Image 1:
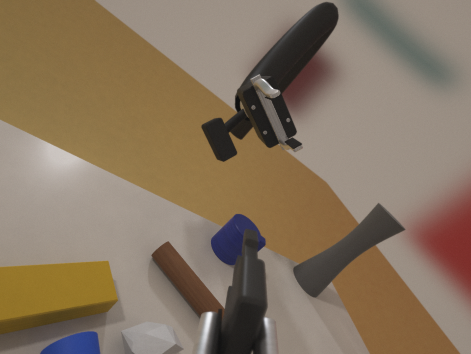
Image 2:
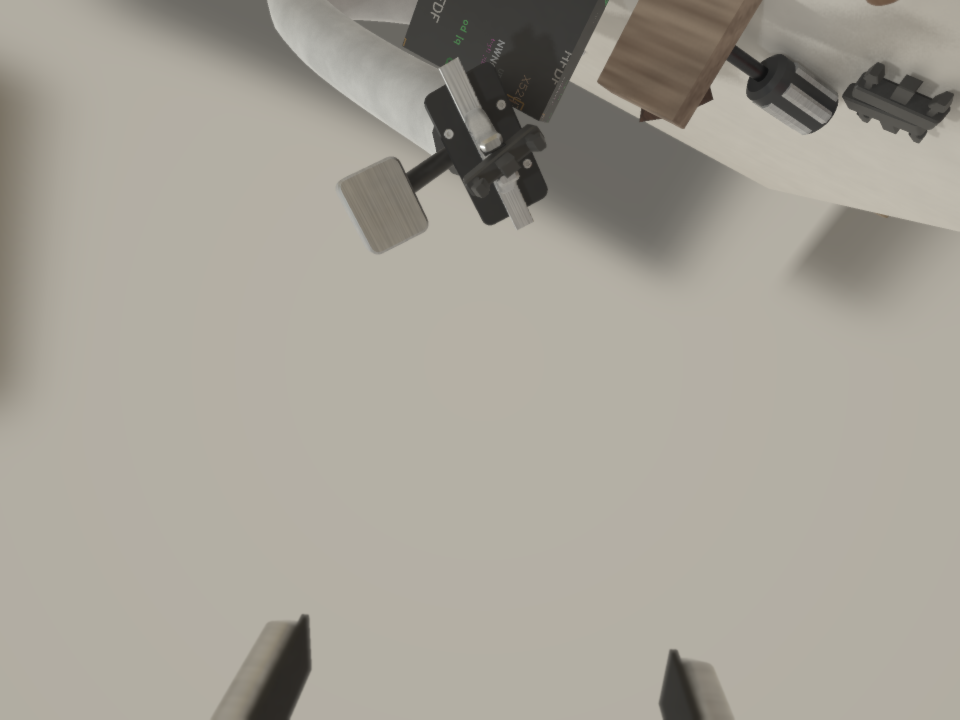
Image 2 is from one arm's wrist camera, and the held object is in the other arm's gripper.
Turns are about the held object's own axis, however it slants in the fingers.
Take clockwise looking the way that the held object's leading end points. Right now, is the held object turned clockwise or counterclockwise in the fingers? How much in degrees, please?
Clockwise, 11°

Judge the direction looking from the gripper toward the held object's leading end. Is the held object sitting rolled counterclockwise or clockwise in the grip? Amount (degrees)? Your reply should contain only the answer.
Clockwise, 11°

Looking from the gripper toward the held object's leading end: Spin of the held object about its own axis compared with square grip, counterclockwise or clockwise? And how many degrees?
Clockwise, 11°
